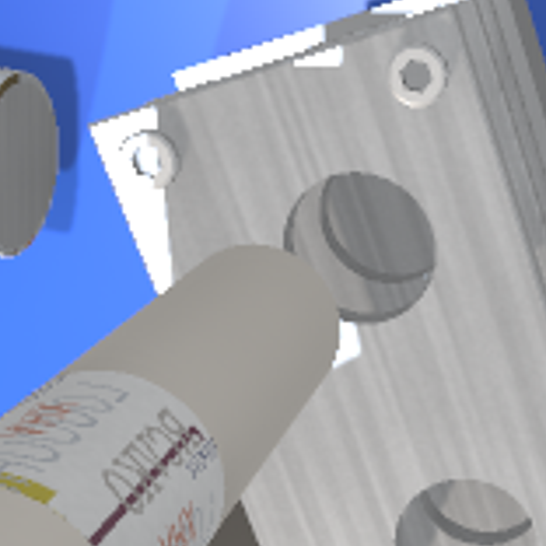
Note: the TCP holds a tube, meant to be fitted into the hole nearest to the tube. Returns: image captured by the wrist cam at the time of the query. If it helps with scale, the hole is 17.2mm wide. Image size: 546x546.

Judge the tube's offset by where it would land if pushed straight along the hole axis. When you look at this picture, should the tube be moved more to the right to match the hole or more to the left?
right
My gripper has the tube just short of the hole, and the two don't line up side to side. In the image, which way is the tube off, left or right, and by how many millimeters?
Left, 3.3 mm
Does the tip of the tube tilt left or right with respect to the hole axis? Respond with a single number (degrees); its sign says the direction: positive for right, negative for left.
0
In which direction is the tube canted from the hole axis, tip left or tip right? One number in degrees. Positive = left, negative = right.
0
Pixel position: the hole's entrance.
(359, 249)
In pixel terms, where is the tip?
(261, 323)
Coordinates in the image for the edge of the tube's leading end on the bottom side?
(267, 393)
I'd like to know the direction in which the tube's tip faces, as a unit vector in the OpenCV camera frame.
[0.04, -0.36, 0.93]
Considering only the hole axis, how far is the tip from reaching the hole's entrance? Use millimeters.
32.7 mm
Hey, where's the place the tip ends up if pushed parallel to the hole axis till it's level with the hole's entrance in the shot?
(330, 249)
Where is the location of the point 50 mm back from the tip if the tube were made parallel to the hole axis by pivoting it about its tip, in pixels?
(70, 528)
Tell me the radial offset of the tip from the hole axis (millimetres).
3.3 mm
